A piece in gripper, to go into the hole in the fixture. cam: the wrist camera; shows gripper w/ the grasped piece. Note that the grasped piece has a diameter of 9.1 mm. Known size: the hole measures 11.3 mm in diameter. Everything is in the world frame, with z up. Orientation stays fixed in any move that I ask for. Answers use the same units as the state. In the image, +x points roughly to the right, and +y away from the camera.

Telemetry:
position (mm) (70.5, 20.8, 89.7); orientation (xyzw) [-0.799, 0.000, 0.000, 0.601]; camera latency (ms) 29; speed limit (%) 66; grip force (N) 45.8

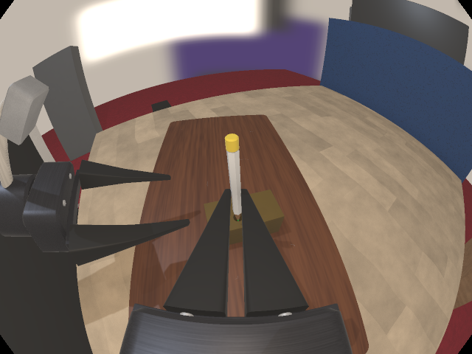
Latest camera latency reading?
29 ms

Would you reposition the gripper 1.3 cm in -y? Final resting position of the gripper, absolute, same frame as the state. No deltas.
(70.5, 7.8, 89.7)
